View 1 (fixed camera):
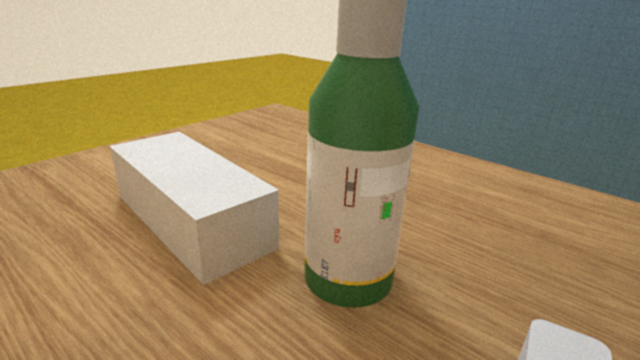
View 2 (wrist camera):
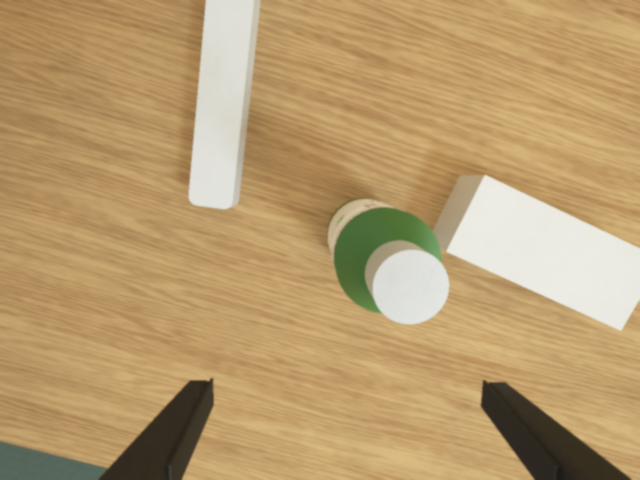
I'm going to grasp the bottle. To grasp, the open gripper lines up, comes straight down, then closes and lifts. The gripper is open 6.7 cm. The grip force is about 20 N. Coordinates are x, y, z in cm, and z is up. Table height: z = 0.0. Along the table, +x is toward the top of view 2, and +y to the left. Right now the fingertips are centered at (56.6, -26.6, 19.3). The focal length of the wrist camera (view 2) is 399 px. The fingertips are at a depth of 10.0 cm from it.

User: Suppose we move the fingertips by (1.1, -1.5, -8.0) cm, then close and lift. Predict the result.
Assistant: It's held firmly, and lifts cleanly.

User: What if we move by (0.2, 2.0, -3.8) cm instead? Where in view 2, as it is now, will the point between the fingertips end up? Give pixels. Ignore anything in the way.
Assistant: (280, 329)

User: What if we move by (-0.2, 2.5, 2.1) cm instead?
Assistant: (232, 457)

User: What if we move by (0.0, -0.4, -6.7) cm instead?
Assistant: (343, 306)

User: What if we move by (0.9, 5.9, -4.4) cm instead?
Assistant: (169, 302)

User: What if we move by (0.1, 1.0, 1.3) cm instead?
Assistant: (309, 419)

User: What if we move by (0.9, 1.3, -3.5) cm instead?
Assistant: (300, 310)

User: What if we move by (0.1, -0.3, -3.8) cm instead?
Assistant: (347, 330)
